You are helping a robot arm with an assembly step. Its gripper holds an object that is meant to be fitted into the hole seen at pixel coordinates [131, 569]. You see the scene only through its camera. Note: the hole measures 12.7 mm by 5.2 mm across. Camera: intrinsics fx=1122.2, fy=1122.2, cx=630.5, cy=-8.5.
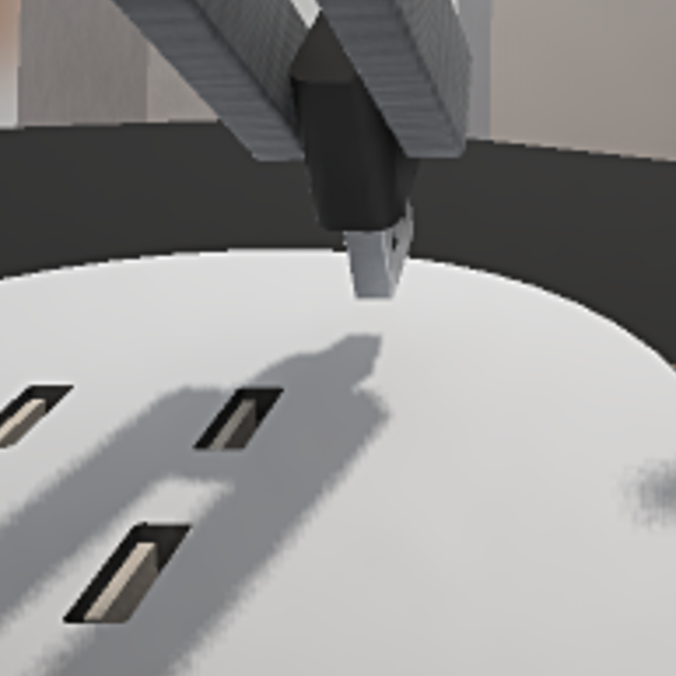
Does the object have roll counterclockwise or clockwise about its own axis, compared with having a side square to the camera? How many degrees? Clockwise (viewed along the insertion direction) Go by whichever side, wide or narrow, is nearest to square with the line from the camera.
clockwise, 18°

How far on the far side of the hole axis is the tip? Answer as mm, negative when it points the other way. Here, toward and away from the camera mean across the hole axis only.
35.0

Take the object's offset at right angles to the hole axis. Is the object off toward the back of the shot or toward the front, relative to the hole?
Toward the back

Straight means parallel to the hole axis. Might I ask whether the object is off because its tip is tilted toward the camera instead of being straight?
No

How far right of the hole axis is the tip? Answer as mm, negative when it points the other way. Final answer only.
25.0

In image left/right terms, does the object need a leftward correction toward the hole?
Yes

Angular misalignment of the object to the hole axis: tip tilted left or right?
right

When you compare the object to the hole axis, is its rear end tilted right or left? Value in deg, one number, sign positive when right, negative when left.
-7

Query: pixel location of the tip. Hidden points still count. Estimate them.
[385, 264]

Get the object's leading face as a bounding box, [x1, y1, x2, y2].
[354, 230, 414, 301]

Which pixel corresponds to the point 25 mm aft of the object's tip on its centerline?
[358, 87]

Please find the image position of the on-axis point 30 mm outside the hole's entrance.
[105, 223]

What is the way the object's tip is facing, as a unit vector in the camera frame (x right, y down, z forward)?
[0.01, 0.88, 0.48]

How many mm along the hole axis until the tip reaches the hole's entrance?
10.0 mm

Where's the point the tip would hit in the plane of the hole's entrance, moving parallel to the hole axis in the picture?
[388, 344]

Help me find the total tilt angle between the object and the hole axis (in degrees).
20°
